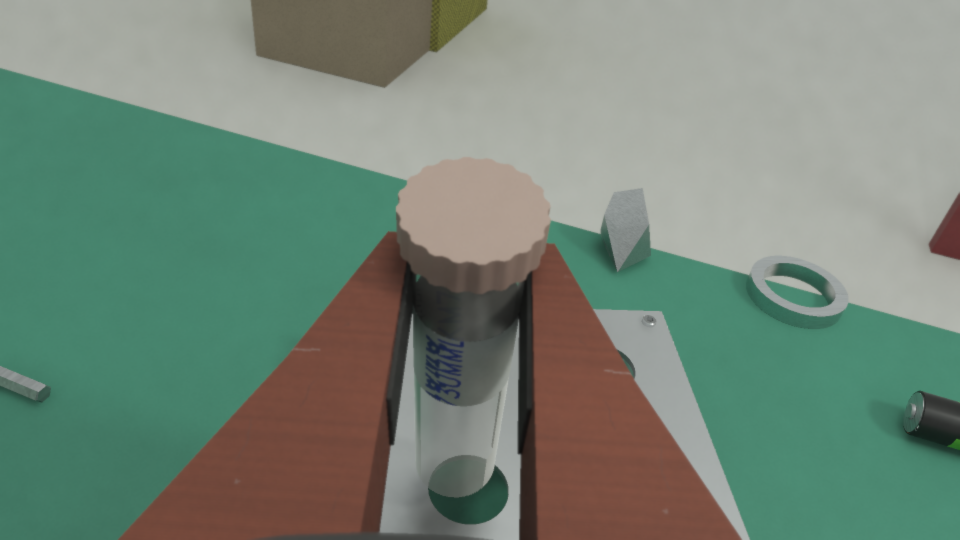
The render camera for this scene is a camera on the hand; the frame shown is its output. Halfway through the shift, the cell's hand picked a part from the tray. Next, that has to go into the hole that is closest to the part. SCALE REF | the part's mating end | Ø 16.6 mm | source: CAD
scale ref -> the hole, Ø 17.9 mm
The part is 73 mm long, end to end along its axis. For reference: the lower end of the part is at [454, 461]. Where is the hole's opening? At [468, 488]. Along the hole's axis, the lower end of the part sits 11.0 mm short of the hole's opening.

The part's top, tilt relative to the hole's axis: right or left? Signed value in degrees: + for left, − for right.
1

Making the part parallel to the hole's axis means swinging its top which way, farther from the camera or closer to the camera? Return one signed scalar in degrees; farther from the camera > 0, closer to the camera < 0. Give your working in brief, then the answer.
If it were straight, the part would be seen about 37° from end-on
It's seen about 27° from end-on
Its top leans 37 - 27 = 10° closer to the camera, so its lower end points farther from the camera
Answer: 10

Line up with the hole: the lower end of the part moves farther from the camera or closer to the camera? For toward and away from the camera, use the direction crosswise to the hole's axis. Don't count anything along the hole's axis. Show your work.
Lower end at [454, 461], hole at [468, 488]
Gap along the axis ≈ 11.0 mm
Pushed straight in, it lands at [451, 492]
Its miss has a component of 6.4 px closer to the camera
Scale that way ≈ 3.91 px/mm
Offset = 6.4 / 3.91 = 1.6 mm
Answer: farther
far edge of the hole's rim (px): [472, 455]
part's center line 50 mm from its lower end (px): [465, 314]
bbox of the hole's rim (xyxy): [428, 455, 508, 524]
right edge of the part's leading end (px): [490, 466]
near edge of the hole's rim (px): [464, 524]
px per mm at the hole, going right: 4.5
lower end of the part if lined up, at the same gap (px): [473, 457]
